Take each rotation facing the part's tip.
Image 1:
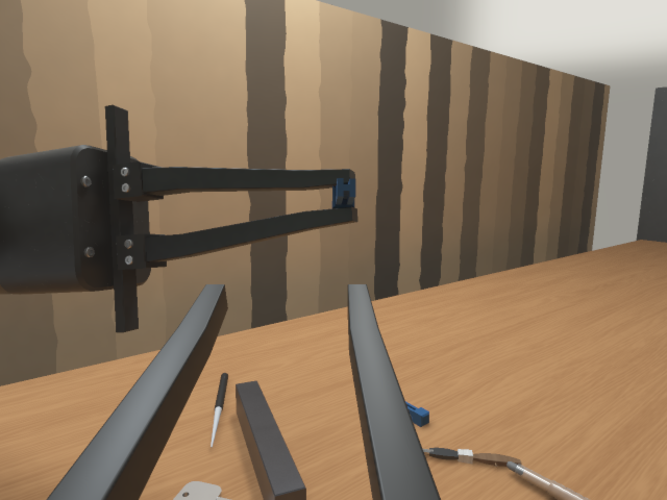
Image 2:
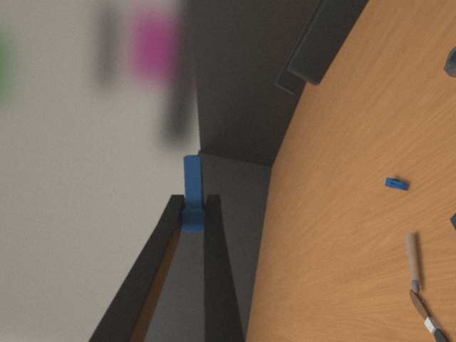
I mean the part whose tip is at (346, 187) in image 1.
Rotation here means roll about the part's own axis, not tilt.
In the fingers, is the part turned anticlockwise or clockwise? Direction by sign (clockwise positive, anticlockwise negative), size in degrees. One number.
4
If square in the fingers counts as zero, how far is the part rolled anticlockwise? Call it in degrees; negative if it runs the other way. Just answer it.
-4
